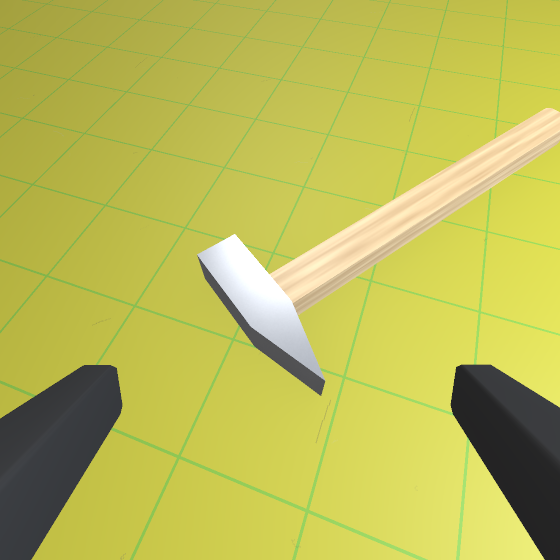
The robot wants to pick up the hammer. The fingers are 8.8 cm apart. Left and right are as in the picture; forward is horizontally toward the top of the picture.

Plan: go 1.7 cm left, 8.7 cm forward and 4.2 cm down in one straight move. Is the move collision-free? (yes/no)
yes
